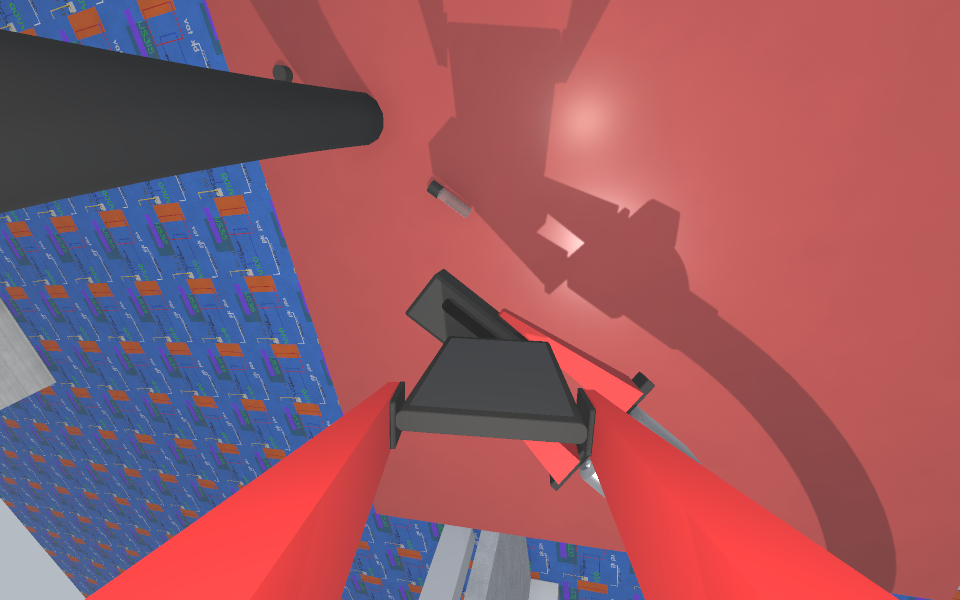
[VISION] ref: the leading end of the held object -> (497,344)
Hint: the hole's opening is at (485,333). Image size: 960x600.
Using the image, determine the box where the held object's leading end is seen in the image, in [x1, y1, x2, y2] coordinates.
[447, 336, 549, 352]
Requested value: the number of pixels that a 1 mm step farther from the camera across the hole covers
1.5
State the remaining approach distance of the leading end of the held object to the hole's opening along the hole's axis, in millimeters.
Can't tell exactly when looking along the axis: about 0 to 22 mm. A side view would settle it.
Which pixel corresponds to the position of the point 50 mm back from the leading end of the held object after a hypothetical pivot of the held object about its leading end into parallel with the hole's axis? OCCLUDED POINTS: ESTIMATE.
(499,371)
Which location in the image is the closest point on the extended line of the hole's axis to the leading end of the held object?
(485,335)
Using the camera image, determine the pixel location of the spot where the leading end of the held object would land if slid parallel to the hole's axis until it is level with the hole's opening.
(497,343)
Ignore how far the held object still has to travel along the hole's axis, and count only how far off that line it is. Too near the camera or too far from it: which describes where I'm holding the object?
Too far from it.
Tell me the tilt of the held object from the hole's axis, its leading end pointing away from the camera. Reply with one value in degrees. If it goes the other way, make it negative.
2
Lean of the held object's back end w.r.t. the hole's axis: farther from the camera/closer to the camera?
Closer
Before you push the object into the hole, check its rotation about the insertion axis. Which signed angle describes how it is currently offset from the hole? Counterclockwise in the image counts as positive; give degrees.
+36°
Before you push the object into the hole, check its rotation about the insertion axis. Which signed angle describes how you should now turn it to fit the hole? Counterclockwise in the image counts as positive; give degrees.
-36°
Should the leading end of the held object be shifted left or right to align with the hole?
Left
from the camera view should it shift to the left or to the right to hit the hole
to the left
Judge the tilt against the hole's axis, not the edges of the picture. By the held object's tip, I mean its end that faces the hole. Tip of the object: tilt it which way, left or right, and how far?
2° to the left
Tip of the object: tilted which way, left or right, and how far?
2° to the right
